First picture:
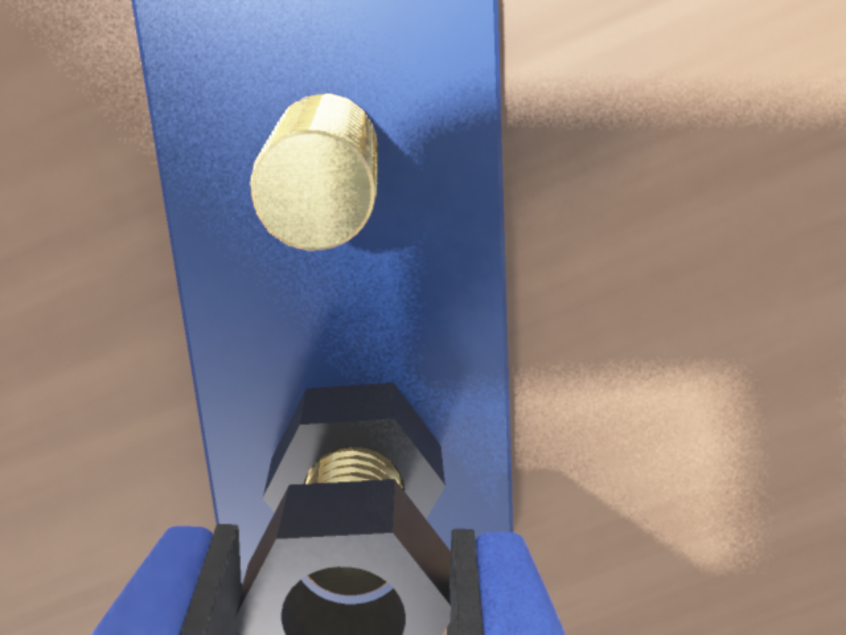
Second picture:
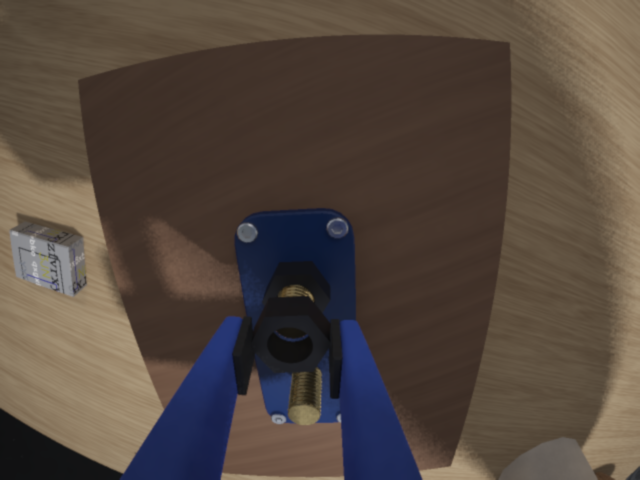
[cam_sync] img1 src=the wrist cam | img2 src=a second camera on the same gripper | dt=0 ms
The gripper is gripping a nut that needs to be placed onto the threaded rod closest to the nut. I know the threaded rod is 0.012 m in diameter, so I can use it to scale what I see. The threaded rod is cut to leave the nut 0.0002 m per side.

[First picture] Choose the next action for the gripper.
It's lined up and straight, so guide it straight on.
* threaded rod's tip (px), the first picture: (350, 554)
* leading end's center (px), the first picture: (350, 557)
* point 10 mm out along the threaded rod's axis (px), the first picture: (347, 614)
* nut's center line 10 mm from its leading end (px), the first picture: (343, 617)
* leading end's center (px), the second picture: (292, 324)
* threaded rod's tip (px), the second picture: (292, 323)
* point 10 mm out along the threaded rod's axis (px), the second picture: (288, 344)
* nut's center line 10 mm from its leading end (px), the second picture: (290, 345)
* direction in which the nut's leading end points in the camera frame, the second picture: [-0.01, -0.36, 0.93]
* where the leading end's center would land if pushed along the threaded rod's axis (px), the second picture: (292, 323)
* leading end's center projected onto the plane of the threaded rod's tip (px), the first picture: (350, 554)
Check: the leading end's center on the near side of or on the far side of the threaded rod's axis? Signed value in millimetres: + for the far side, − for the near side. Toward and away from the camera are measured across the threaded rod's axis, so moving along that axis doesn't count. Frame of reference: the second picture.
0
